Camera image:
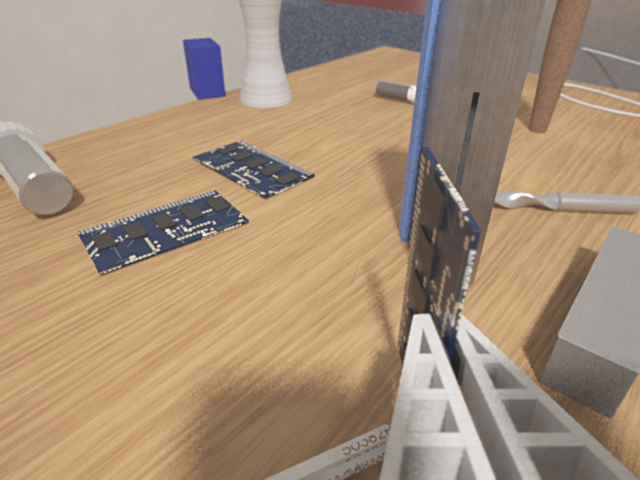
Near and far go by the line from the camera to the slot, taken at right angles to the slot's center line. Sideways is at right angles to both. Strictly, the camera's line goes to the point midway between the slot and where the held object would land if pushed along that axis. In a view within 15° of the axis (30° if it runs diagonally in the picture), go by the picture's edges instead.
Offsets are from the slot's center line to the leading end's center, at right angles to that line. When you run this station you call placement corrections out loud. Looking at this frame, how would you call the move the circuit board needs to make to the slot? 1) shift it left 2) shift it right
2

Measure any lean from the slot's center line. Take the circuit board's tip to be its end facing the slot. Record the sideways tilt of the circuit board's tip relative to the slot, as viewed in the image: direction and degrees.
Left, 4°

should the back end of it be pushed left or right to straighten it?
left

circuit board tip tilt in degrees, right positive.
-4
